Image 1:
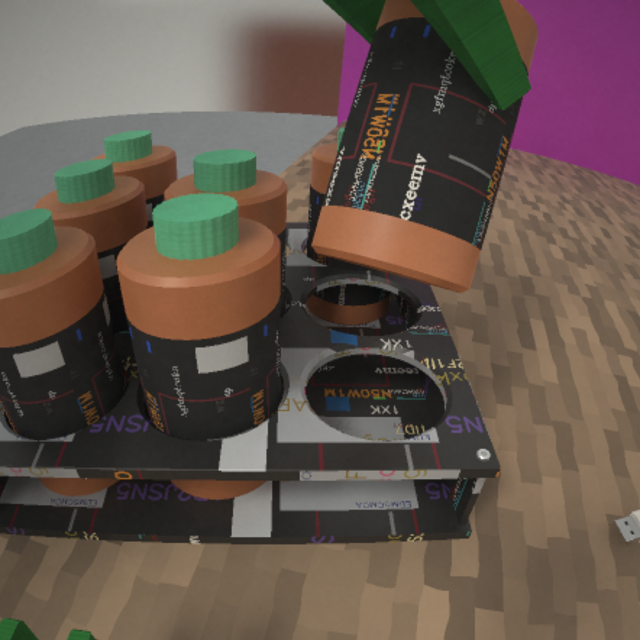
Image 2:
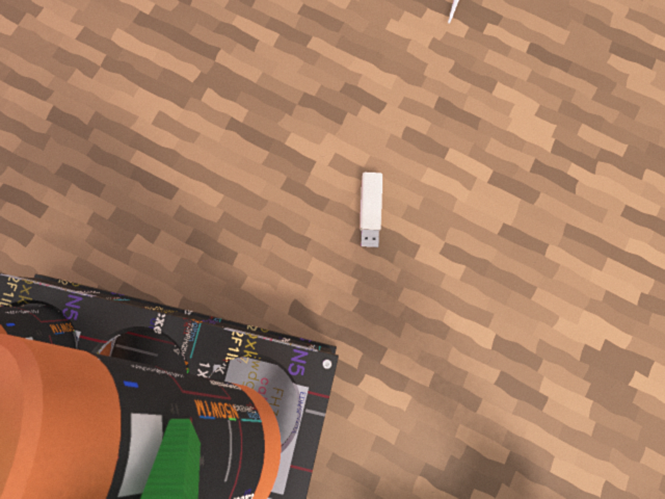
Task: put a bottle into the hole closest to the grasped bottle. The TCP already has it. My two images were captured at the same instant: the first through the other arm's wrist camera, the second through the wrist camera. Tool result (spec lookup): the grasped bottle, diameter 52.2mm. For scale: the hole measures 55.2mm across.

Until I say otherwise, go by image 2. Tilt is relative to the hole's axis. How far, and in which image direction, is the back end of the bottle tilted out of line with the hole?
20.9° to the left
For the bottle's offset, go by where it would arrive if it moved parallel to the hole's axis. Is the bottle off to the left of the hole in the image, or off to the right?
It's off to the right.
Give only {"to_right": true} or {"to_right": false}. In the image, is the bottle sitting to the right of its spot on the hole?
{"to_right": true}
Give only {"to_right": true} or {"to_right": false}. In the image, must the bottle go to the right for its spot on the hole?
{"to_right": false}
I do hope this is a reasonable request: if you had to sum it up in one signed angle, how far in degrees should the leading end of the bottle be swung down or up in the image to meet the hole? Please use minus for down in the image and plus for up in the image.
+18.0°
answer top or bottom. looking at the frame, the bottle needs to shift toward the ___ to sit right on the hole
top
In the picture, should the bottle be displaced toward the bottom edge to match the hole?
No
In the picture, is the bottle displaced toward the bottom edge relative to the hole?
Yes
